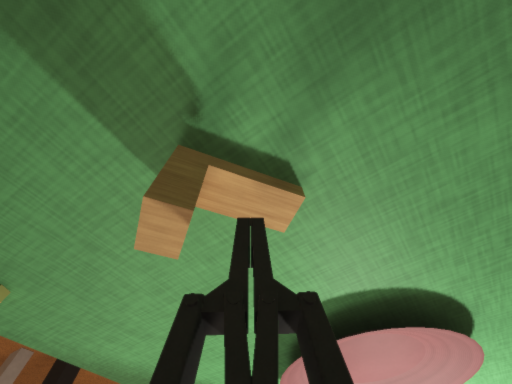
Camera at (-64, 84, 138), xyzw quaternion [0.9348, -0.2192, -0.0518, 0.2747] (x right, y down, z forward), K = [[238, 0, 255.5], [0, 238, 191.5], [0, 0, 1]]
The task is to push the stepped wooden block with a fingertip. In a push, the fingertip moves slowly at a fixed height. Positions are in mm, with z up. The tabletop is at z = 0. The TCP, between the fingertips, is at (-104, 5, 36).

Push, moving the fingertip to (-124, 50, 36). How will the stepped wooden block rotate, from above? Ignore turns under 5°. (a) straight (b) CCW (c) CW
b

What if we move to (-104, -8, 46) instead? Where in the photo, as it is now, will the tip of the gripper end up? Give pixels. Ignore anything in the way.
(261, 256)

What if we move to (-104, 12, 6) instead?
(245, 190)

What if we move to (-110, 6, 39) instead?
(239, 235)

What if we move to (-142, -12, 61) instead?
(201, 305)
